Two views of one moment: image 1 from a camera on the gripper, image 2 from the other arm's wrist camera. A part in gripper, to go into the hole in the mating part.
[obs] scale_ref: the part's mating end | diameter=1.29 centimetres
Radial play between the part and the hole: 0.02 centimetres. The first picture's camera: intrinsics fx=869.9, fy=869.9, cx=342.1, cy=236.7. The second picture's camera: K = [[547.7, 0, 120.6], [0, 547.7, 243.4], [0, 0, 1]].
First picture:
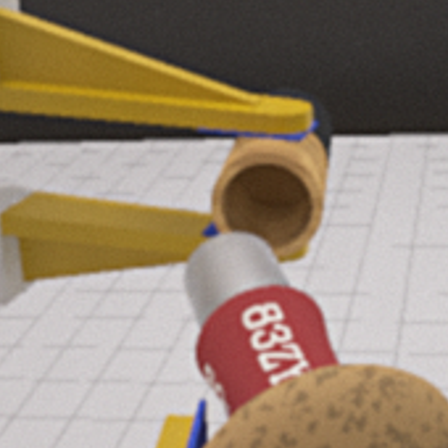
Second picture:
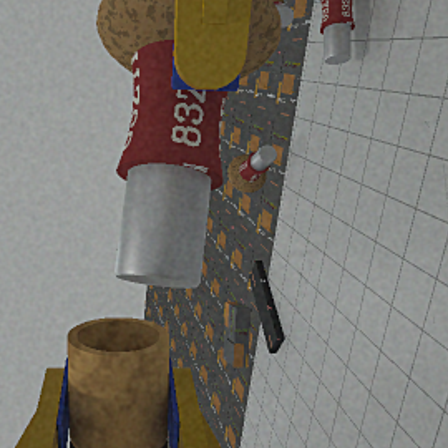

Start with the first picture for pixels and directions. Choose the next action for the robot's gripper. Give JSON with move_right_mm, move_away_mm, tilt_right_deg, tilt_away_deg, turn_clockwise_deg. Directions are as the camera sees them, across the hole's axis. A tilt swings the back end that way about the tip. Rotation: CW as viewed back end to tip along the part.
{"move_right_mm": 2.3, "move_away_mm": -6.6, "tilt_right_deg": -23, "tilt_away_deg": -1, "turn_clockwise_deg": 0}
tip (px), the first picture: [229, 271]
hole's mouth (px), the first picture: [267, 206]
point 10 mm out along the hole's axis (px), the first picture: [259, 233]
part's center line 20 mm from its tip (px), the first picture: [270, 361]
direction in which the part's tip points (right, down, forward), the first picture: [-0.35, -0.50, 0.80]
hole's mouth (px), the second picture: [118, 335]
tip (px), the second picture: [156, 281]
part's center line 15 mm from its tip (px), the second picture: [168, 185]
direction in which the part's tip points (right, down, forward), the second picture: [-0.13, 0.98, -0.17]
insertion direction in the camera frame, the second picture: [0.00, 0.98, 0.22]
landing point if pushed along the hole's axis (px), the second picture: [155, 345]
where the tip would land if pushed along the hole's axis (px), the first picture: [239, 242]
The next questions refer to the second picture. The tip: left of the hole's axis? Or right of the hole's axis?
right
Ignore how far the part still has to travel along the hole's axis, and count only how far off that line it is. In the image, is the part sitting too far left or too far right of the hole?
Right
